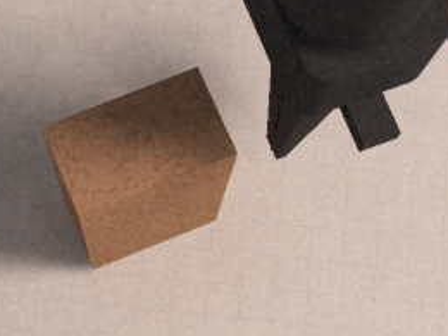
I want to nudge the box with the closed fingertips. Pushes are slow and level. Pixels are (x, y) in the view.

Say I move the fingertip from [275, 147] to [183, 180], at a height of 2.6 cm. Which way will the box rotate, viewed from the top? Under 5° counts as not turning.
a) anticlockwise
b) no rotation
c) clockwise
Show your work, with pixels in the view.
In the view, it goes mostly left.
The center of mass is at [139, 179]. Projected to the push's height, it's at [139, 195].
The push's line passes through the center of mass.
Pushing left, through the center of mass, slides it with almost no turn.
Answer: b
